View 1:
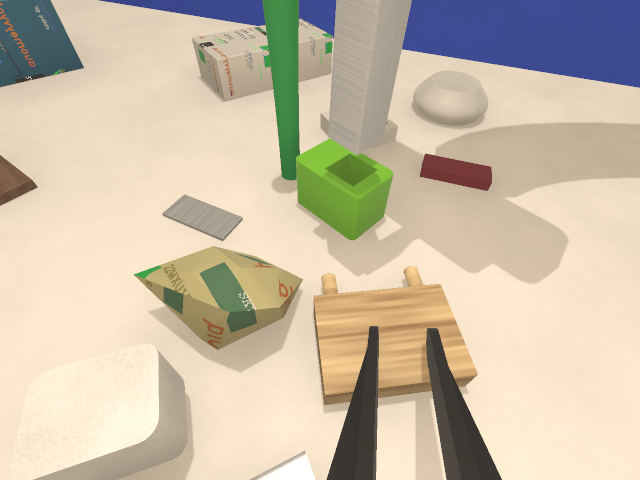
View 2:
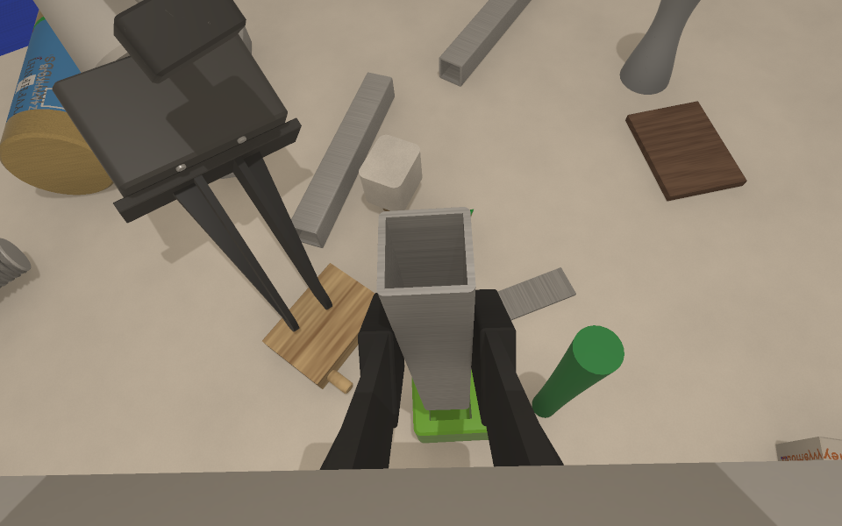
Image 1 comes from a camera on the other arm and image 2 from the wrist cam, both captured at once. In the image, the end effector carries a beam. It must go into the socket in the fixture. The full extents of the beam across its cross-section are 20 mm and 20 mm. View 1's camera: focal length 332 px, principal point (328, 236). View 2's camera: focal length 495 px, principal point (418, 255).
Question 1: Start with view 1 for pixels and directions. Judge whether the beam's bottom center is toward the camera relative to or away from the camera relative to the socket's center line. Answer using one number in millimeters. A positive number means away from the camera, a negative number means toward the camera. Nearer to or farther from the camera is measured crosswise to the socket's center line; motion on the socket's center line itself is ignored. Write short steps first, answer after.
Bottom at (355, 137), socket at (351, 169)
Gap along the axis ≈ 20.4 mm
Pushed straight in, it lands at (351, 171)
Its miss has a component of 2.2 px toward the camera
Scale that way ≈ 1.15 px/mm
Offset = 2.2 / 1.15 = 1.9 mm
Answer: -1.9
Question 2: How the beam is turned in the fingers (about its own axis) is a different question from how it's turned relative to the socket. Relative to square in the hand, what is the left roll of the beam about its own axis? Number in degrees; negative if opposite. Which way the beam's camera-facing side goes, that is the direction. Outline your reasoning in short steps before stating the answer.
Across its bottom, its midline runs from (341, 128) to (371, 147)
Square in the fingers, that would run from (341, 128) to (371, 147)
So it's rolled about 0°
Answer: 0
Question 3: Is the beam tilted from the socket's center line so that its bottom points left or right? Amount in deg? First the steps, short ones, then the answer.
Bottom at (355, 137)
50 mm back along its center line: (371, 21)
If it were straight, that would be at (368, 20)
The difference has a component of 2.5 px right
At about 2.67 px/mm, that's 2.5 / 2.67 = 0.9 mm
Its top leans asin(0.9 / 50) = 1° that way, so its bottom points left
Answer: 1° left
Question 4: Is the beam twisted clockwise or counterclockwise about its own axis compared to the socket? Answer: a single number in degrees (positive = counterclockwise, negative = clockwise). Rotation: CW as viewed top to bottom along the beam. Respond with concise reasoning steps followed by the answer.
Across its bottom, its midline runs from (341, 128) to (371, 147)
Matched to the socket, that would run from (340, 129) to (371, 146)
So it's rolled about 2° clockwise
Answer: -2
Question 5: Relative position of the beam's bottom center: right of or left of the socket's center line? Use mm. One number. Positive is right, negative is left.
+0.4
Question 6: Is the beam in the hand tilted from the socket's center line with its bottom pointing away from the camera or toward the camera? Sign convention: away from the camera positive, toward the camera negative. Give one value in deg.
+1
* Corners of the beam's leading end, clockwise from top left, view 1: (326, 136), (354, 122), (384, 139), (356, 155)
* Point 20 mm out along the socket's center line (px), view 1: (355, 136)
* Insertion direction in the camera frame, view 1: [-0.04, 0.66, 0.75]
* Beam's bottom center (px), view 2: (445, 386)
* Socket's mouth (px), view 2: (449, 398)
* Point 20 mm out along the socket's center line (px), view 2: (449, 389)
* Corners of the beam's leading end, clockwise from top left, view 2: (423, 365), (466, 364), (469, 409), (424, 410)
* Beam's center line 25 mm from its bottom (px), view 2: (443, 373)
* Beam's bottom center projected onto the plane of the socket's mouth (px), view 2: (446, 395)
